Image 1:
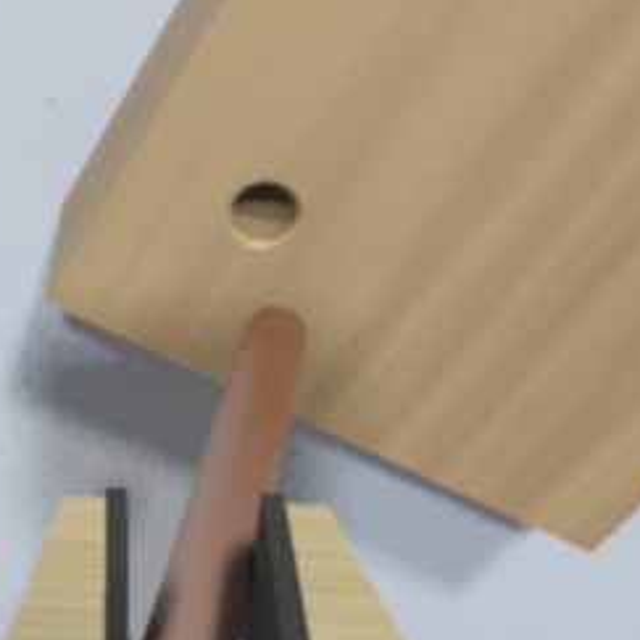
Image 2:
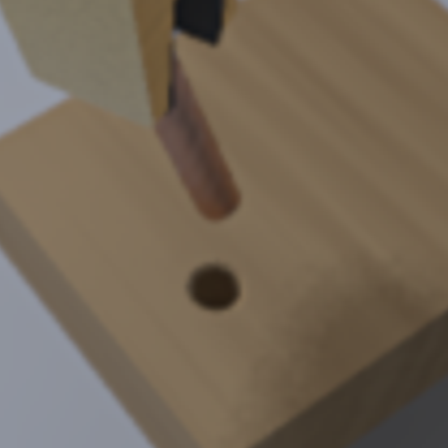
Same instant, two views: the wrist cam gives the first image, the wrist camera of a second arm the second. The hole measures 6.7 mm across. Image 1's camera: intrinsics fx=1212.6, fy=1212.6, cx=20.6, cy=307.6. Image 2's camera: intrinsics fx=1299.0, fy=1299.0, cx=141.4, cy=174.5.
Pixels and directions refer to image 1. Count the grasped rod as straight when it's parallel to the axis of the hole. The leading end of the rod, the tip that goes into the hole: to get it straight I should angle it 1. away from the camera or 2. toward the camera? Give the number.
2

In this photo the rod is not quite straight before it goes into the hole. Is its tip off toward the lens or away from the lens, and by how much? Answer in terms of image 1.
Away from the lens, 10°

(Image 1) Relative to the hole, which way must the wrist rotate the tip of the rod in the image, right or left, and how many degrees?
Left, 9 degrees

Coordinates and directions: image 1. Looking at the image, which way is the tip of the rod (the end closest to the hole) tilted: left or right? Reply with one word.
right

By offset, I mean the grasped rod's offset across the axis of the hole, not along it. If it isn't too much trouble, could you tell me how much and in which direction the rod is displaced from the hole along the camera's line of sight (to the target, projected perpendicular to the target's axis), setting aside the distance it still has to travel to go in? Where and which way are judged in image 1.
0.8 mm away from the camera
